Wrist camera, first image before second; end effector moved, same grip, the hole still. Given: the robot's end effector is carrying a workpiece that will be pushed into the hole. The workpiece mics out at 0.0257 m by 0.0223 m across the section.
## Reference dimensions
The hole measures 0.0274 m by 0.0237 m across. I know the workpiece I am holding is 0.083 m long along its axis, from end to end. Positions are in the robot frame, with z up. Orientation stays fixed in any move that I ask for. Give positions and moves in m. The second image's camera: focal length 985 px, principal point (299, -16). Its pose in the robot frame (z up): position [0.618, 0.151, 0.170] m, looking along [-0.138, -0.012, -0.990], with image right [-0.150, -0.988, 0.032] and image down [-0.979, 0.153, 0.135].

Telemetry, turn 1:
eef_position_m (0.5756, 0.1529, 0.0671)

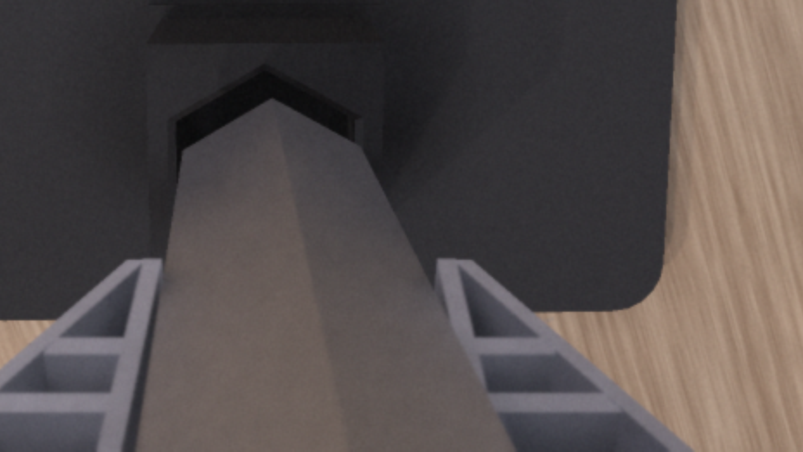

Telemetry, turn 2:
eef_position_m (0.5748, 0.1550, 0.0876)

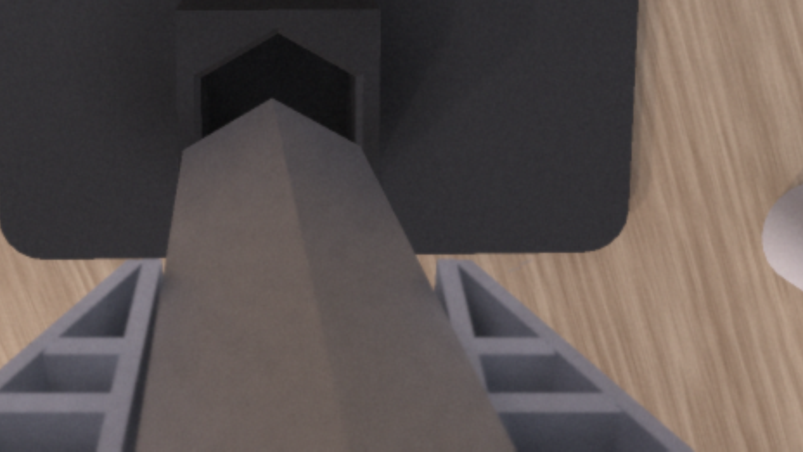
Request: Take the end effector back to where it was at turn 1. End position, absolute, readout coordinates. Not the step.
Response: (0.5756, 0.1529, 0.0671)

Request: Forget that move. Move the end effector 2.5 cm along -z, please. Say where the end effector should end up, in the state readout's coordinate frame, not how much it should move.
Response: (0.5748, 0.1550, 0.0626)
